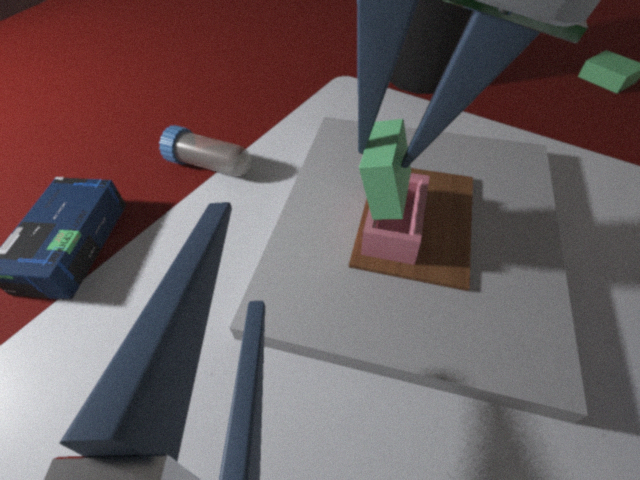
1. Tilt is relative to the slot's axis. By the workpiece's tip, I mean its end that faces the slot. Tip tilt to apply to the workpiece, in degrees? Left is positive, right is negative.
+15.4°

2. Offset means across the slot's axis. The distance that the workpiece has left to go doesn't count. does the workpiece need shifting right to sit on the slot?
yes

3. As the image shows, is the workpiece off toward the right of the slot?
No

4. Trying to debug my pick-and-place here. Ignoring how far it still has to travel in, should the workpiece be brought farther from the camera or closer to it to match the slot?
Farther

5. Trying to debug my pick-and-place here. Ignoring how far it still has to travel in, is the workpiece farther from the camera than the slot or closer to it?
Closer

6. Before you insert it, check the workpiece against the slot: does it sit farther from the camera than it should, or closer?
Closer
